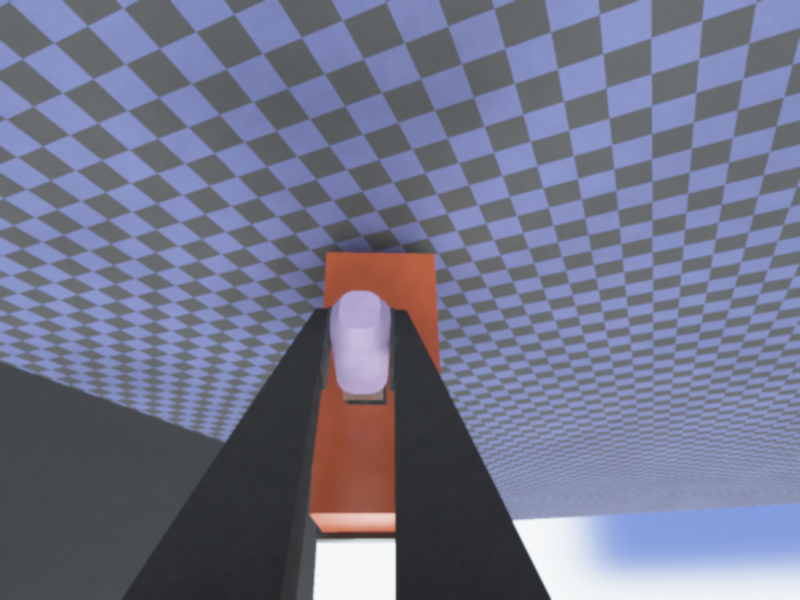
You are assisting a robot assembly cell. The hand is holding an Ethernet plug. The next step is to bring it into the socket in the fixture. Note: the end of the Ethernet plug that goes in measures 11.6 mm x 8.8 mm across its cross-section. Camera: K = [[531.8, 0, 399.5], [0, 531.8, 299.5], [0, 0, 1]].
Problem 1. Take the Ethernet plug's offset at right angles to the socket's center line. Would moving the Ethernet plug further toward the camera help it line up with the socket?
Yes
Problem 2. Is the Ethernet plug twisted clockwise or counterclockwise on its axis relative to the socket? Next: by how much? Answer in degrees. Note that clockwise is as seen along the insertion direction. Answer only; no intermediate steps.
clockwise, 1°
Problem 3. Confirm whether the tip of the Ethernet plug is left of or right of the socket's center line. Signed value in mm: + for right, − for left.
-0.8
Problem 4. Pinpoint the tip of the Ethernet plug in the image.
(363, 389)
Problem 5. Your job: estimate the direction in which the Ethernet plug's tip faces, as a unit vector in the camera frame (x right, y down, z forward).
[-0.04, 0.51, 0.86]
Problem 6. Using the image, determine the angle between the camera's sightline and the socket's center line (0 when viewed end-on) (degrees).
19°
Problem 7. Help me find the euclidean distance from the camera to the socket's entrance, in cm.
16.2 cm
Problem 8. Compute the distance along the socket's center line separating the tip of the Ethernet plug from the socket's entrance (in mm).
1.4 mm
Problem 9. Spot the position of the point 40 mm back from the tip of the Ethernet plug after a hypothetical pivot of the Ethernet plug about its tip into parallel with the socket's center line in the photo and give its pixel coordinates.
(360, 330)
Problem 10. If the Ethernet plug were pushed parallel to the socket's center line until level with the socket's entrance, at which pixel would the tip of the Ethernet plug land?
(363, 391)
